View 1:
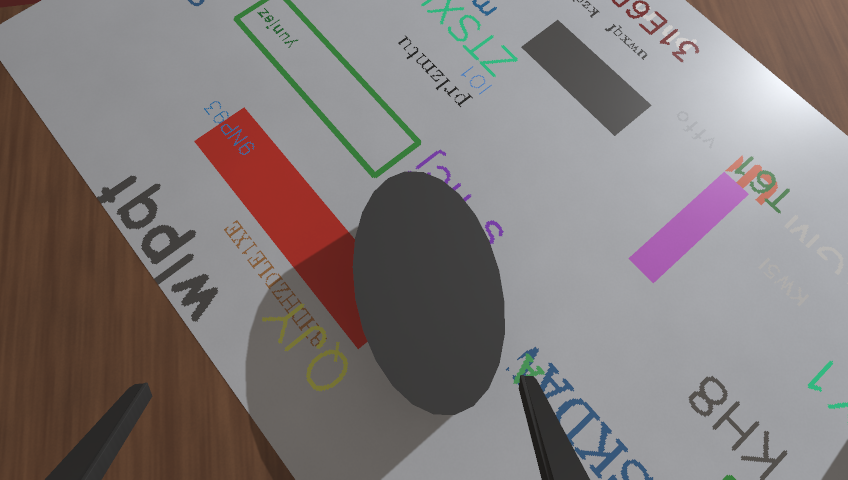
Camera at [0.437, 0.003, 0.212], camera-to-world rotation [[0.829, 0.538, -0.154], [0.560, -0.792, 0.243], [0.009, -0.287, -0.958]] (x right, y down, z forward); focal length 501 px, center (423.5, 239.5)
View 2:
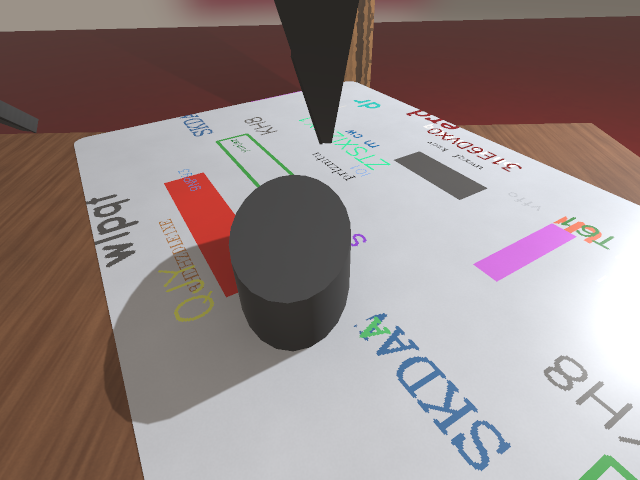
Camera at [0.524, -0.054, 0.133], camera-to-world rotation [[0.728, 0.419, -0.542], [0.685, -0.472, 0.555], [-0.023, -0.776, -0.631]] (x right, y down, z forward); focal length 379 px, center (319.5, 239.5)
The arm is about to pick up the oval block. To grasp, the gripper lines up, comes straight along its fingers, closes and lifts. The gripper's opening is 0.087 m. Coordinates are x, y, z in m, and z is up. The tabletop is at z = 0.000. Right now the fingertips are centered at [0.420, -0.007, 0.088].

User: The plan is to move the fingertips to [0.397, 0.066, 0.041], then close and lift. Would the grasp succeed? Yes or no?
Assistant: No

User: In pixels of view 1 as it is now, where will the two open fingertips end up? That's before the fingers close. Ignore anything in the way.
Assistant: [309, 180] and [544, 177]

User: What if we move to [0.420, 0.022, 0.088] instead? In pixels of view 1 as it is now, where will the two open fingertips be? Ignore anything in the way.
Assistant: [230, 288] and [578, 282]

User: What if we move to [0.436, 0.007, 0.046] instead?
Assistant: [288, 380] and [561, 374]

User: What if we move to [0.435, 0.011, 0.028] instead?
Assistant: [306, 369] and [550, 364]

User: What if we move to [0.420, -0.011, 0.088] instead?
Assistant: [139, 402] and [511, 394]
